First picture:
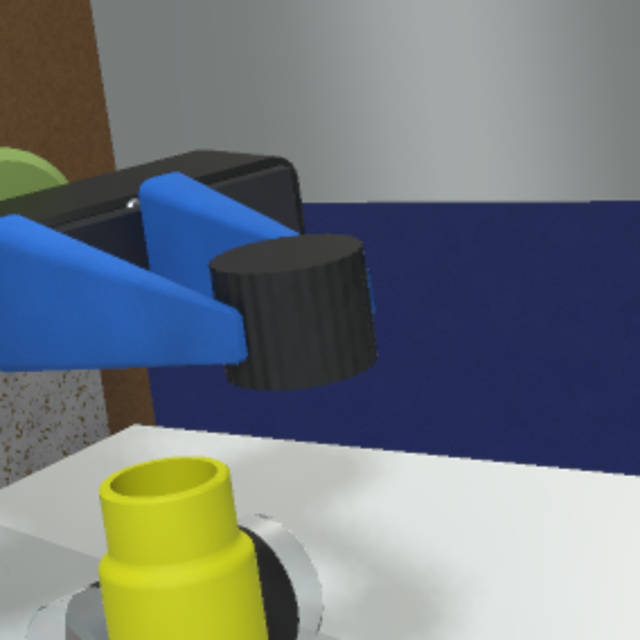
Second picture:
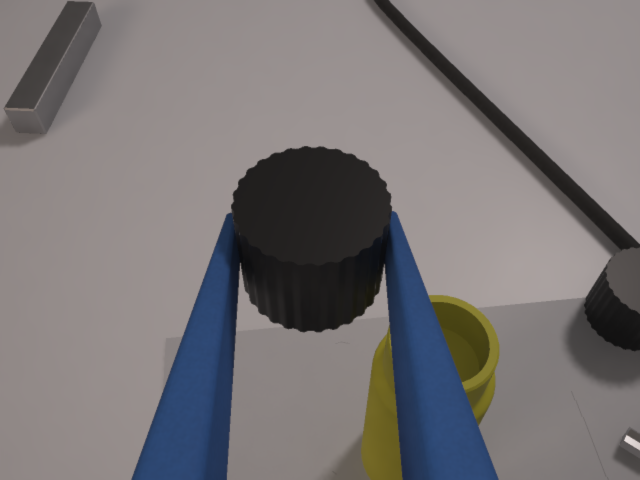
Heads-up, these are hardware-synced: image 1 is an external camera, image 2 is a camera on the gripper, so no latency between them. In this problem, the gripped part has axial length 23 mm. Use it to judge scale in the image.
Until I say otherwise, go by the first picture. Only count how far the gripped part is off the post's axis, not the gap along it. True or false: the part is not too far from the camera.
False

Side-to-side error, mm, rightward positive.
30.3 mm

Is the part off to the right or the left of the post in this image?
The right
